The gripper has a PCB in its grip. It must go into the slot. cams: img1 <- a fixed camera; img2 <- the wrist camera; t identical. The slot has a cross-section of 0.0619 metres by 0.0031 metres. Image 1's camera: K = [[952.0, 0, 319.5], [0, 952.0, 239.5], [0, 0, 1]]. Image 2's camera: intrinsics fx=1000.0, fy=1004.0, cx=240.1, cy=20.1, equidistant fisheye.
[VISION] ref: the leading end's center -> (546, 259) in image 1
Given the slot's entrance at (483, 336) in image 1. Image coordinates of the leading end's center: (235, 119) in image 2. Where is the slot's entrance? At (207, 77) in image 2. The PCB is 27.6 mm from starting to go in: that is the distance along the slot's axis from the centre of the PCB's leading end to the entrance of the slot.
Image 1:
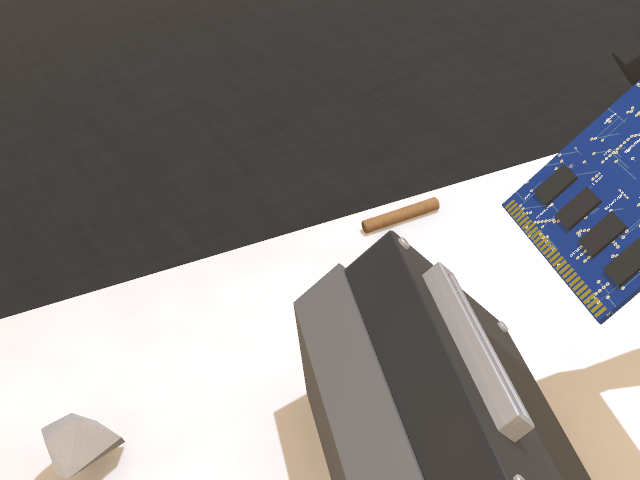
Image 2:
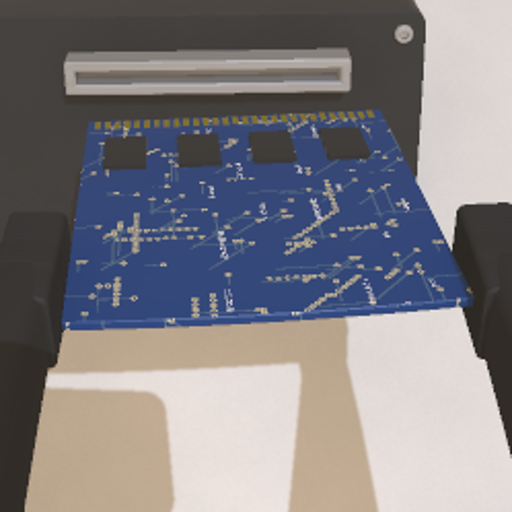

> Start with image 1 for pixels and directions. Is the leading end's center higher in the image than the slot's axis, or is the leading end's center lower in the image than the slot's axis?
Higher

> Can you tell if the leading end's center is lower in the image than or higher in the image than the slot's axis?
Higher

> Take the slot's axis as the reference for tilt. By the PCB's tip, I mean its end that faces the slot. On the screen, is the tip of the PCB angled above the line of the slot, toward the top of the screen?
No

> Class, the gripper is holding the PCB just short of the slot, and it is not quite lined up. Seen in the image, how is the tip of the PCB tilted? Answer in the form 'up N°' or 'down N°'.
down 3°

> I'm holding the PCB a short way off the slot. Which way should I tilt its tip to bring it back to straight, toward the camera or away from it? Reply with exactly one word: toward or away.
away

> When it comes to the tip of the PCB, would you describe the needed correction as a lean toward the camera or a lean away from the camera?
Away

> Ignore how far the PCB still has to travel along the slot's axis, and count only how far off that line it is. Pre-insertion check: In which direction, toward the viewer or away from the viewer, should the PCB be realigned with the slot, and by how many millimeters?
Toward the viewer, 3 mm

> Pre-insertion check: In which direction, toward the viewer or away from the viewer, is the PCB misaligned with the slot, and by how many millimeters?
Away from the viewer, 3 mm
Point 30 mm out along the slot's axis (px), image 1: (565, 271)
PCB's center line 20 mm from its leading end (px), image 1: (601, 211)
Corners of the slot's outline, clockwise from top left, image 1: (445, 269), (451, 274), (527, 416), (520, 411)
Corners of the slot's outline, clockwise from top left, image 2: (74, 73), (340, 69), (340, 81), (75, 85)
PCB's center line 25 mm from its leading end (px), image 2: (245, 175)
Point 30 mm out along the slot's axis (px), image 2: (204, 132)
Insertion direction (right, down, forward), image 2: [-0.01, -0.32, 0.95]
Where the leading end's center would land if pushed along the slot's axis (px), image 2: (234, 70)
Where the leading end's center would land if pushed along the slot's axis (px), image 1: (471, 319)
